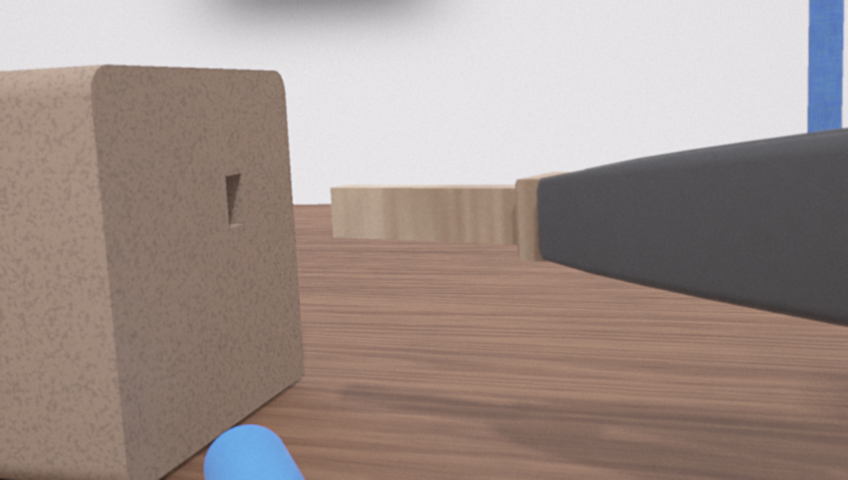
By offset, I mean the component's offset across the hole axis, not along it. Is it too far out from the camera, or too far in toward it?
Too far in toward the camera, 11.4 mm.

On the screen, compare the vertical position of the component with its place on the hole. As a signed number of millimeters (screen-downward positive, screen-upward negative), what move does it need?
-2.6 mm

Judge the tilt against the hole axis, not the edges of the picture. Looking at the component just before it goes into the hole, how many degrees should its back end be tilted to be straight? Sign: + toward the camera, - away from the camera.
-17°

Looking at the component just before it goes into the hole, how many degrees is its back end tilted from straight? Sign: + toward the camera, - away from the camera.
+17°
